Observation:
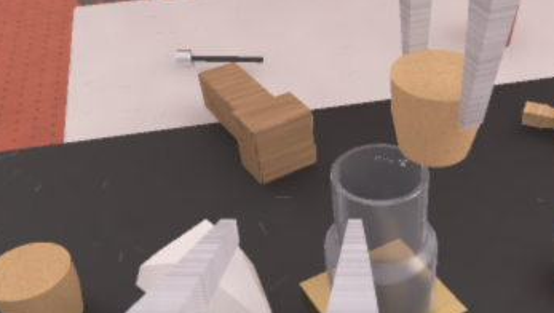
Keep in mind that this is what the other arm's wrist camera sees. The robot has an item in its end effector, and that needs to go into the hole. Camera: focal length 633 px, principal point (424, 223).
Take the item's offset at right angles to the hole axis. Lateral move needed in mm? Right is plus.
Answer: -20.9 mm

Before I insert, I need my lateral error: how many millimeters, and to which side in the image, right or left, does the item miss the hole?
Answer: 20.9 mm, right

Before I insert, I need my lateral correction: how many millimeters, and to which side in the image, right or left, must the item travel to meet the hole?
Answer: 20.9 mm, left

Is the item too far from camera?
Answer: Yes

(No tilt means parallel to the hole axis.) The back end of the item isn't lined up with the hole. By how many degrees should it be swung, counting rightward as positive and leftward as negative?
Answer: -1.9°

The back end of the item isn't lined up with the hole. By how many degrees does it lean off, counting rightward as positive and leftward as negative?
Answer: +1.9°

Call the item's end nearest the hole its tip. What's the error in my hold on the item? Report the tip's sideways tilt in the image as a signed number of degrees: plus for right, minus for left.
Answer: -1.9°
